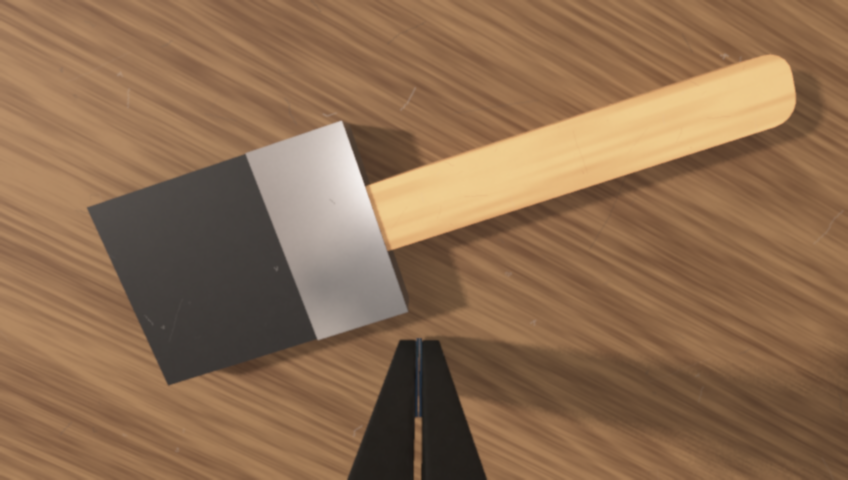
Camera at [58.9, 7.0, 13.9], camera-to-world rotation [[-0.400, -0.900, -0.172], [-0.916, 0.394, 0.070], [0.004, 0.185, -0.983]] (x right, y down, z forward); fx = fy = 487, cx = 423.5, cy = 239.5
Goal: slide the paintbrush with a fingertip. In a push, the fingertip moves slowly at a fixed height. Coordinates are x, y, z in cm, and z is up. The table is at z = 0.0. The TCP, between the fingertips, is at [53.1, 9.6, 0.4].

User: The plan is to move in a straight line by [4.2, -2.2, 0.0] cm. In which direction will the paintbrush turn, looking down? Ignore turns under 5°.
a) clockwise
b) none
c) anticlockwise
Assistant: c

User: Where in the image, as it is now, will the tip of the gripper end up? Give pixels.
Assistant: [431, 207]

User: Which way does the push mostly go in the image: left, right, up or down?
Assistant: up

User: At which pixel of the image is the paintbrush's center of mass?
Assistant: [374, 217]
